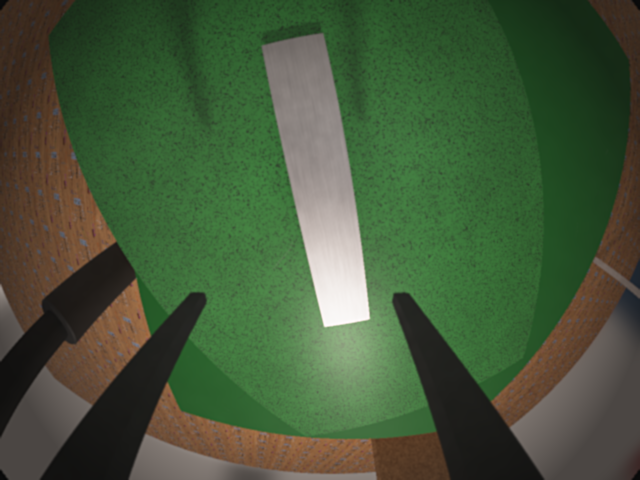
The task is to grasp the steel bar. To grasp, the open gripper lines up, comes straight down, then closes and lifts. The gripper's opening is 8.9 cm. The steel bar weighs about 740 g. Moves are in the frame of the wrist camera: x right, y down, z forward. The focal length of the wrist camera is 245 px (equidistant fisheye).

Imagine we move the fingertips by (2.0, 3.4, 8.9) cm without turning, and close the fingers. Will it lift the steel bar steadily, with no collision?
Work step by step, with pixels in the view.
Open fingertips: (278, 313) and (383, 310)
Their height above the table: 0.3 cm
Way in: clear.
The fingers overlap it by 0.9 cm from their tips.
Width at the pads: 3.7 cm
Once gripped, the pads press on it head-on.
Weight: about 740 g
Center of mass: (324, 196), 10.0 cm horizontally from the middle of where it's gripped
That's more twist than the pads can resist.
Answer: No
